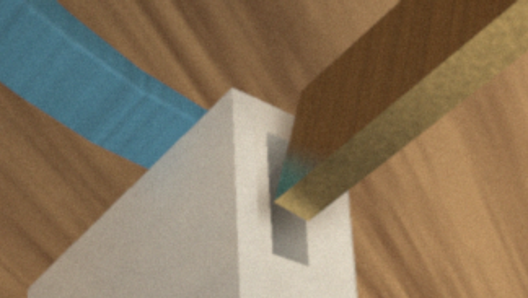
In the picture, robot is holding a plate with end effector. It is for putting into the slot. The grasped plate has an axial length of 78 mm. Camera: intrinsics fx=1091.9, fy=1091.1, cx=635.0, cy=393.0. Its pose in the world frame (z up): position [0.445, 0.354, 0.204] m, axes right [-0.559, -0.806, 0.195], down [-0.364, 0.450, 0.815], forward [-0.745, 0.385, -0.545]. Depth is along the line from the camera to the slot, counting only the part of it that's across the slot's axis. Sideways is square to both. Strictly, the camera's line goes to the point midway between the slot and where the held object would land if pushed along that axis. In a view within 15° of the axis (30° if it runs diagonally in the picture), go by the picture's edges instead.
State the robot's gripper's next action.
Swing the plate's back end 4.0 deg further from the camera, pivoting on its leading end. Roll it 12.5 deg anticlockwise, as seen from its back end. Shift the plate 3.0 mm toward the bottom of the picture and 2.0 mm further from the camera. Then slide it straight in.

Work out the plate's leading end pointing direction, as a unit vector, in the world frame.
[-0.15, 0.97, -0.18]

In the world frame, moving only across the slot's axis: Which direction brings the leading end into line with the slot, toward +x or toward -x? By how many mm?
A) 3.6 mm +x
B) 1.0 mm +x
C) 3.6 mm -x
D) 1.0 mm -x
C

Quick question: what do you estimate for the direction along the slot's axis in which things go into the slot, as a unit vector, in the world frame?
[-0.12, 0.99, -0.11]

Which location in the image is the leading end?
(304, 155)

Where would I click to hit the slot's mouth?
(287, 198)

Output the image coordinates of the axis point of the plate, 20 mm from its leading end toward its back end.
(388, 83)

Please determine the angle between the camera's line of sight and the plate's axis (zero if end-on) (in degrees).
47.1

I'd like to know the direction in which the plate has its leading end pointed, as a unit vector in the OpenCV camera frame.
[-0.74, 0.35, 0.58]

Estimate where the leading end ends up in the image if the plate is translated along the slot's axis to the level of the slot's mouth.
(265, 188)

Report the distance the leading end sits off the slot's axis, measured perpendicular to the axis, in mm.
3.6
